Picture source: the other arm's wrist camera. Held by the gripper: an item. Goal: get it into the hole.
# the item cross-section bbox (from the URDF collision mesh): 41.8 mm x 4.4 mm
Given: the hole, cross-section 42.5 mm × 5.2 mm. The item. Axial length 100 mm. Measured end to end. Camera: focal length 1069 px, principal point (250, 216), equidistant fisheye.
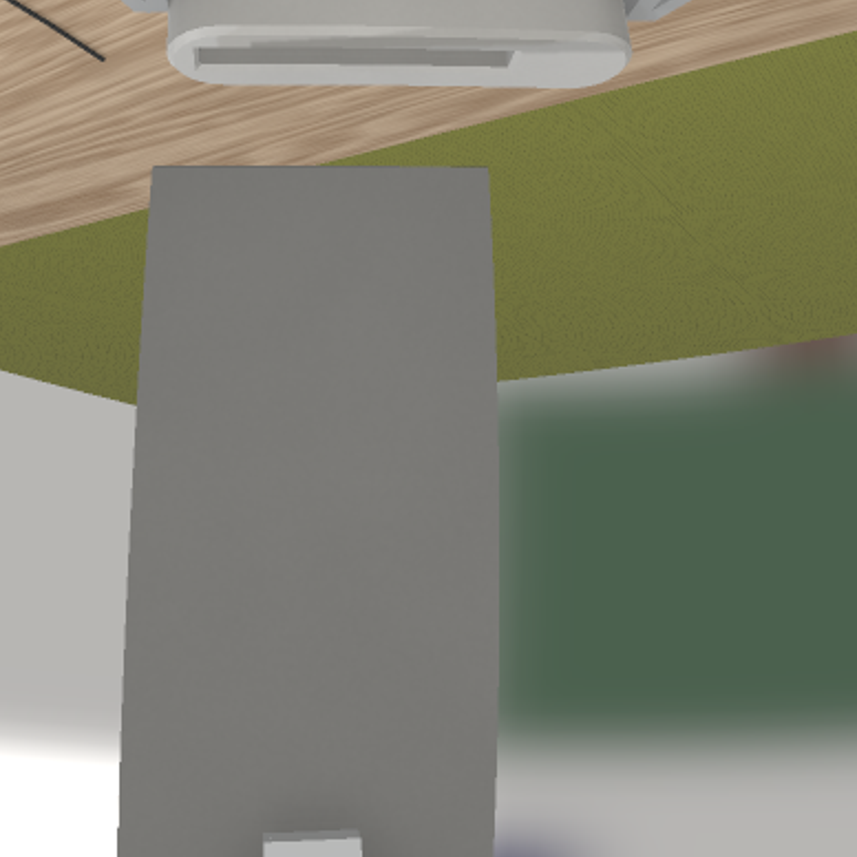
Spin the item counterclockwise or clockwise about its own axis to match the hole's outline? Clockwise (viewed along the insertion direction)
Clockwise
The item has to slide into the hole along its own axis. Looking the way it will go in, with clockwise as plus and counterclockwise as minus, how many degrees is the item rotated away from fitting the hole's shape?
-4°
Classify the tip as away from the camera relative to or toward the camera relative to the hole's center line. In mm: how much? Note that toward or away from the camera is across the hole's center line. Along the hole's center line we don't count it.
Toward, 3 mm
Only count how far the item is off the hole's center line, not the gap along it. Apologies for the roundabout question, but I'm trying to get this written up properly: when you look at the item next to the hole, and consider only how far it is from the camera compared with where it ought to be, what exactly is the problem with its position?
It's too close to the camera
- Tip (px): (320, 172)
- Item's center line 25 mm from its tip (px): (317, 368)
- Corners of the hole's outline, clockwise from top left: (198, 50), (516, 53), (508, 71), (200, 68)
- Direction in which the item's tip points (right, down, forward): [0.03, -0.94, 0.35]
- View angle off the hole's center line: 61 deg
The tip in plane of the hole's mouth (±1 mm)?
No
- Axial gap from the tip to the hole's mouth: 17 mm
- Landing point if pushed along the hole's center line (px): (316, 50)
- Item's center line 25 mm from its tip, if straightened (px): (324, 368)
